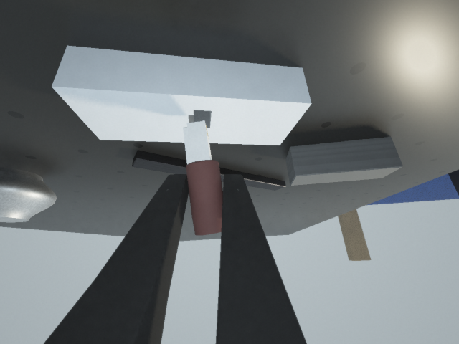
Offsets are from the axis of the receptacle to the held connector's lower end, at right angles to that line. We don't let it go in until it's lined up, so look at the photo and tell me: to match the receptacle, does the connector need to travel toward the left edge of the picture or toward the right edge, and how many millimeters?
Toward the right edge, 2 mm
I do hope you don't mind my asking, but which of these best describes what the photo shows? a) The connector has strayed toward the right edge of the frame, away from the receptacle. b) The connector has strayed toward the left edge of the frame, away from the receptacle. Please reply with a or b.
b
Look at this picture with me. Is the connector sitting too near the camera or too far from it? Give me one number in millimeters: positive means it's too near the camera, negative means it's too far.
+4 mm
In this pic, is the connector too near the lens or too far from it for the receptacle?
Too near
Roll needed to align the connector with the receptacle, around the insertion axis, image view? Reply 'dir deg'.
cw 8
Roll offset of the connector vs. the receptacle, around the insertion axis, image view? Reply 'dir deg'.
ccw 8
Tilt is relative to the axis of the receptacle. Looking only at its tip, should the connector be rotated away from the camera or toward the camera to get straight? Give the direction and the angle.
Away from the camera, 12°
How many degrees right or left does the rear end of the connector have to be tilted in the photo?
8° left.
